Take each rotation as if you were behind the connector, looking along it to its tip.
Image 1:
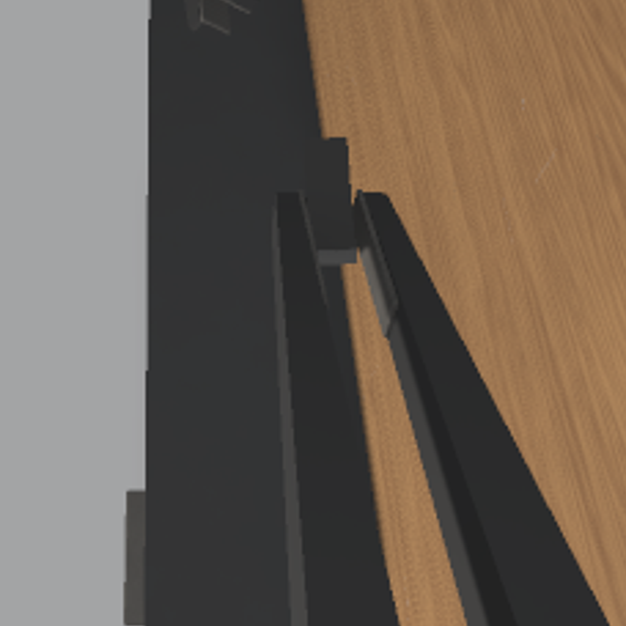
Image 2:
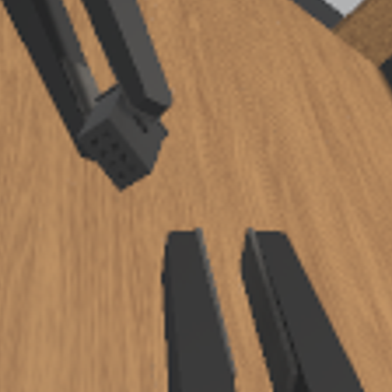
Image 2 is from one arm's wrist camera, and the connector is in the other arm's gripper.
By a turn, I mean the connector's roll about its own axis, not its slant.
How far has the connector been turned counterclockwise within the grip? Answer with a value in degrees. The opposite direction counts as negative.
13

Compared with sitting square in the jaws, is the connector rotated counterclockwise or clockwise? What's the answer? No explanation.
Counterclockwise
